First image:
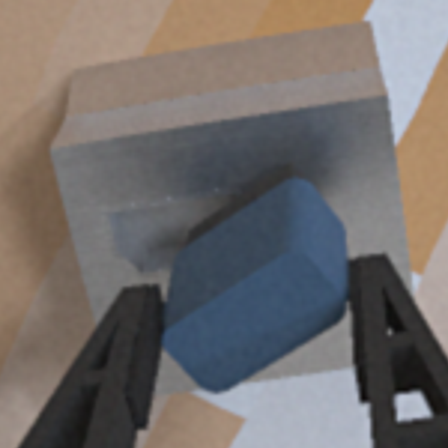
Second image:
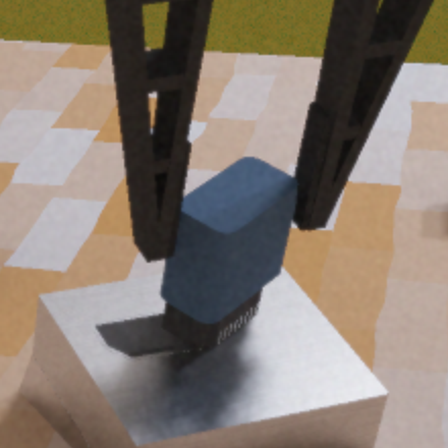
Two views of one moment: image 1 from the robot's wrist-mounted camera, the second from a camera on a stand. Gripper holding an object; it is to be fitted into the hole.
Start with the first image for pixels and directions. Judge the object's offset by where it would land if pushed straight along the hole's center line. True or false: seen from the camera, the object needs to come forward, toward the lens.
False
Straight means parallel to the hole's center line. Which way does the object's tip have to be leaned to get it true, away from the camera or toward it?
Away
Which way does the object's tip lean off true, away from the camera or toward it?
Toward
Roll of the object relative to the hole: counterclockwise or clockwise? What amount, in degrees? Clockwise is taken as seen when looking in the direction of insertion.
counterclockwise, 27 degrees
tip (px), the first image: (260, 220)
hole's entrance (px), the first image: (178, 235)
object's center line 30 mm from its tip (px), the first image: (254, 314)
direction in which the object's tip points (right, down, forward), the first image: [-0.04, -0.50, 0.87]
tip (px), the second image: (214, 318)
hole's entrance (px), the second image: (153, 334)
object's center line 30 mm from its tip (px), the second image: (236, 206)
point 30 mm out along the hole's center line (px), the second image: (172, 215)
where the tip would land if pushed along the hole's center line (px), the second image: (213, 320)
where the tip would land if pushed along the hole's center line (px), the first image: (260, 218)
